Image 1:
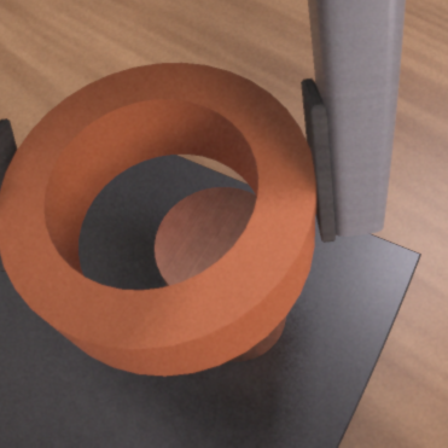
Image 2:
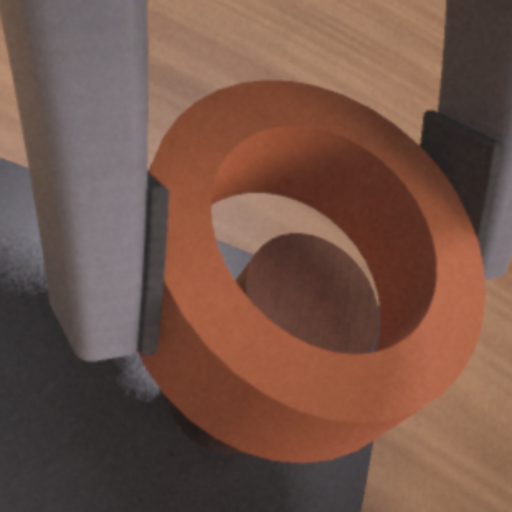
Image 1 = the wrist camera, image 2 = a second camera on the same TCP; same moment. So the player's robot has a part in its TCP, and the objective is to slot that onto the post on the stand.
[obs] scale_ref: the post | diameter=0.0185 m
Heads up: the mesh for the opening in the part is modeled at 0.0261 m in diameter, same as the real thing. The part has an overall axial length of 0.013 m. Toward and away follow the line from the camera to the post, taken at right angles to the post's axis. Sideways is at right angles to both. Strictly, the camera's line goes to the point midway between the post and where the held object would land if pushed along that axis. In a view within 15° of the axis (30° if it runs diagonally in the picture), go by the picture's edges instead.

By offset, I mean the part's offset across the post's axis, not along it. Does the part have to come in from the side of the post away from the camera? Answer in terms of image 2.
No
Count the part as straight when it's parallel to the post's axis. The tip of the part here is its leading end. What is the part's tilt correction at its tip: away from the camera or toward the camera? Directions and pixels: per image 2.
The tip needs 2° toward the camera.
